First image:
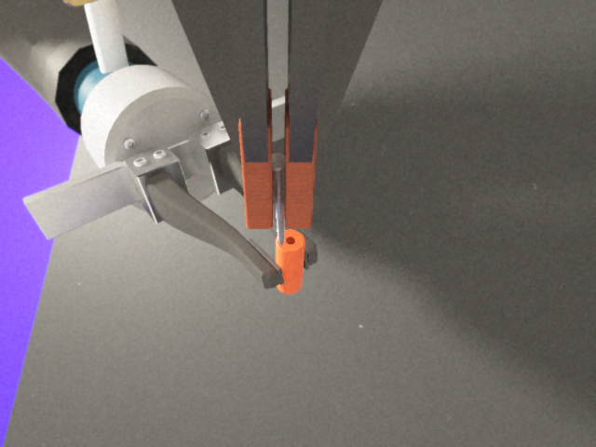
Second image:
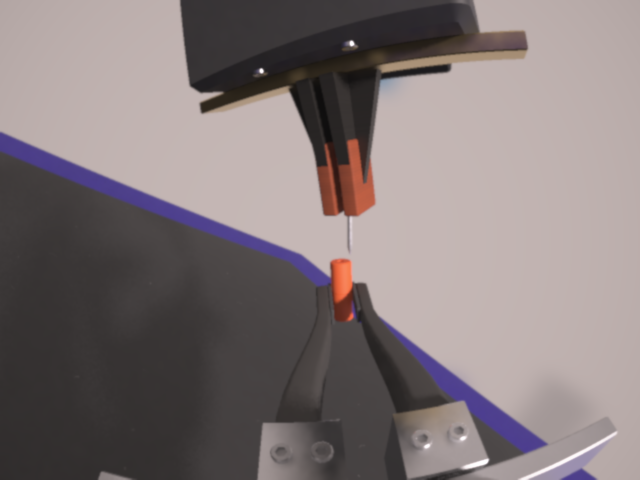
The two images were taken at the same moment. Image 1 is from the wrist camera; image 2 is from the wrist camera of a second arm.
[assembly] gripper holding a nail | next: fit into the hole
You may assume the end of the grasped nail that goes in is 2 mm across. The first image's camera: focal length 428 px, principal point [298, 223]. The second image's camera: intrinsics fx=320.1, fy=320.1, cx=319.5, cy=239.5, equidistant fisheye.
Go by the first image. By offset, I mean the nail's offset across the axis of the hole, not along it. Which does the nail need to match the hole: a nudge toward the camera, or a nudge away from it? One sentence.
It needs a nudge away from the camera.
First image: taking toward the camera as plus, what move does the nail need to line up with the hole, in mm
-3.3 mm
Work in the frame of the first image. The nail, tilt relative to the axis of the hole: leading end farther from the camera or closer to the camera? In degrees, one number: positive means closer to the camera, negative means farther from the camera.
-1
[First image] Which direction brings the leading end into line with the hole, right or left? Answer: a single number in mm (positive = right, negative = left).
2.4
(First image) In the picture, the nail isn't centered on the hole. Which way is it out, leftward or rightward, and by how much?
Leftward, 2.4 mm
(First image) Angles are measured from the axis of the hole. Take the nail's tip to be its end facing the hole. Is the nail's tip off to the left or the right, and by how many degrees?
The right, 2°
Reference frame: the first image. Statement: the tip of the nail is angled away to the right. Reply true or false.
true
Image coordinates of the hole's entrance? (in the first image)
[290, 240]
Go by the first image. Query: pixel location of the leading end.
[281, 245]
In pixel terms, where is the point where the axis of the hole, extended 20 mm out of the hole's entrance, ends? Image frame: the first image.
[292, 192]
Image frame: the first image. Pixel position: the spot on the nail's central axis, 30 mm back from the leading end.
[277, 168]
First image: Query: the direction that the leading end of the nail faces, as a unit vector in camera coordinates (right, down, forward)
[0.00, 0.60, 0.80]
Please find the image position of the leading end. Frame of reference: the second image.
[349, 254]
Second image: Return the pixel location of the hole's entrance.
[340, 260]
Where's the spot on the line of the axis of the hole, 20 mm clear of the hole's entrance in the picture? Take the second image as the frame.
[338, 208]
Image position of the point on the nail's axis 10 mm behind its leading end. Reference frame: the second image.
[349, 228]
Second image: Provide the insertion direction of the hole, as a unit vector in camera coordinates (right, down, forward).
[0.05, 0.98, 0.19]
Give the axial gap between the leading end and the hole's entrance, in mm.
2.1 mm
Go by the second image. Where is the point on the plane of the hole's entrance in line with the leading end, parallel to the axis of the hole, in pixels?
[350, 259]
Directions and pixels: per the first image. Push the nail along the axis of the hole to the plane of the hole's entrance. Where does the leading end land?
[281, 250]
